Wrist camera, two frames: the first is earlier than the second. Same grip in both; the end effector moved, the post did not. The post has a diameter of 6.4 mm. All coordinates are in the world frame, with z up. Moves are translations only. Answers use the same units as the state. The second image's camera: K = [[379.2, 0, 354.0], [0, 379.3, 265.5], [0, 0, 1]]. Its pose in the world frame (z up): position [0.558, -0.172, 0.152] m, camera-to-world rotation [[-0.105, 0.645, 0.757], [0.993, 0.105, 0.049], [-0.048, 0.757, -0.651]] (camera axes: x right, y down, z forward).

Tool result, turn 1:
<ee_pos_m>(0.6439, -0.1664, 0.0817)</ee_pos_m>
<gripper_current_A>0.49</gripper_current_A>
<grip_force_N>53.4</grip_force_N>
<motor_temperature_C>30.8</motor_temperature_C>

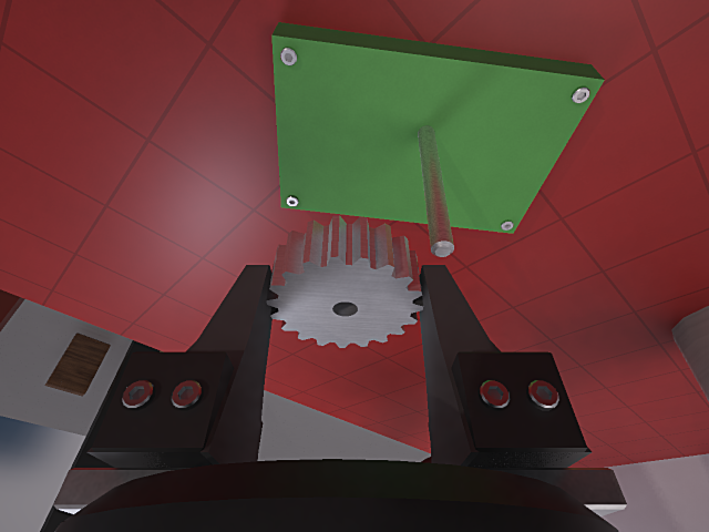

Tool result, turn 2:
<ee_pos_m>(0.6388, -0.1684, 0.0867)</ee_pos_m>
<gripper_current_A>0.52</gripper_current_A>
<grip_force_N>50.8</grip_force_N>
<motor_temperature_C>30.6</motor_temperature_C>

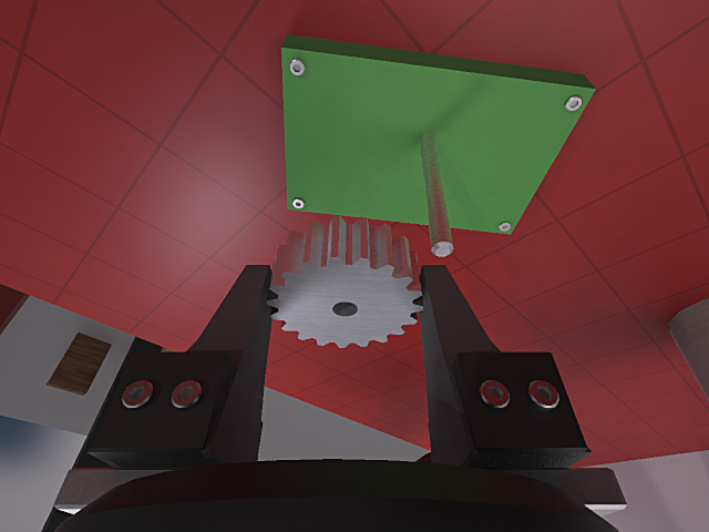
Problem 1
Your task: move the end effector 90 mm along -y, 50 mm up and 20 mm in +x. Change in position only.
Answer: (0.0200, -0.0900, 0.0500)
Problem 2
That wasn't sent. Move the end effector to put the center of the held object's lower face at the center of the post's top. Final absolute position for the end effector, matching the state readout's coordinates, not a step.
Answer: (0.6354, -0.1406, 0.0790)
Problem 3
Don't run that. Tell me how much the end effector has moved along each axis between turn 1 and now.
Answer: (-0.0051, -0.0020, 0.0050)
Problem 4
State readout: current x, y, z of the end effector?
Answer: (0.6388, -0.1684, 0.0867)
